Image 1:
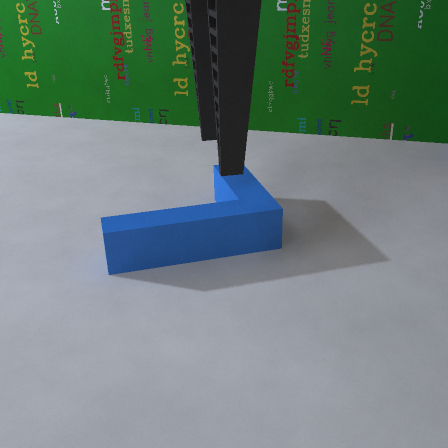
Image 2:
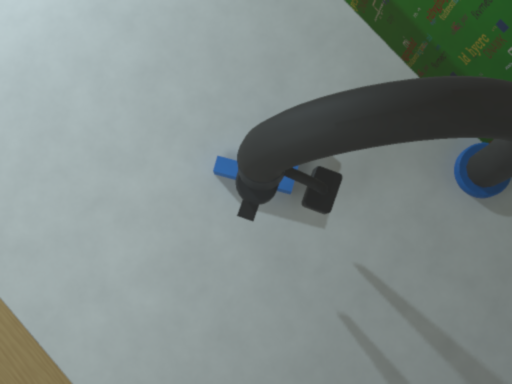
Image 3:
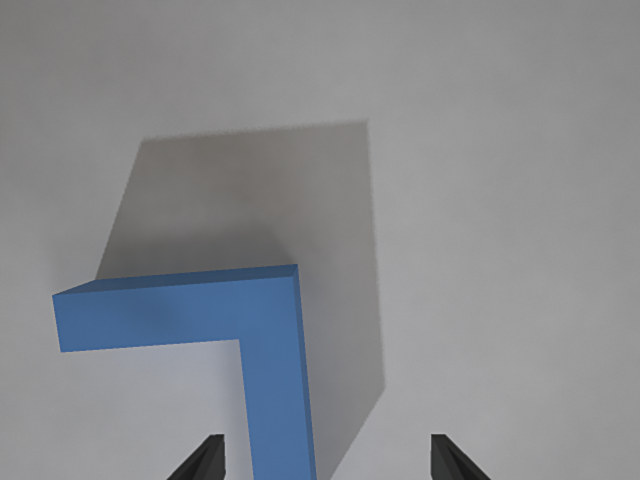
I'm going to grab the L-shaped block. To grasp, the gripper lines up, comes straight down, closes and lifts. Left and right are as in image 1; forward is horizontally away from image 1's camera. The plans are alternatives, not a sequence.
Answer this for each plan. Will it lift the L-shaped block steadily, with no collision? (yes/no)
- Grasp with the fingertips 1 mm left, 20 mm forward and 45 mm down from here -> no
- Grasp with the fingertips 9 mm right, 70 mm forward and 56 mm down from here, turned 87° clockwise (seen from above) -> yes
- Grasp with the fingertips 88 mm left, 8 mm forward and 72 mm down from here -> yes
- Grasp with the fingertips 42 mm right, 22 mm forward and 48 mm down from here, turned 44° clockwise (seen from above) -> no
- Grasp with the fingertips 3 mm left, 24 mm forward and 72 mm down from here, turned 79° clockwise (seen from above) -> no
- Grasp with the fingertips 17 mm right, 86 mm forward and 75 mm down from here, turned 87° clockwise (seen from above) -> yes
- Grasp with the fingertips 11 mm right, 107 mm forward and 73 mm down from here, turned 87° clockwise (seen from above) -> yes
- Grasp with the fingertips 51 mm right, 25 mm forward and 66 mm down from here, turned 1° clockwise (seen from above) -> no
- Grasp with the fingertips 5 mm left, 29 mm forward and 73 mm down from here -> yes
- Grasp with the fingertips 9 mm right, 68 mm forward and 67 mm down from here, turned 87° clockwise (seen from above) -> yes
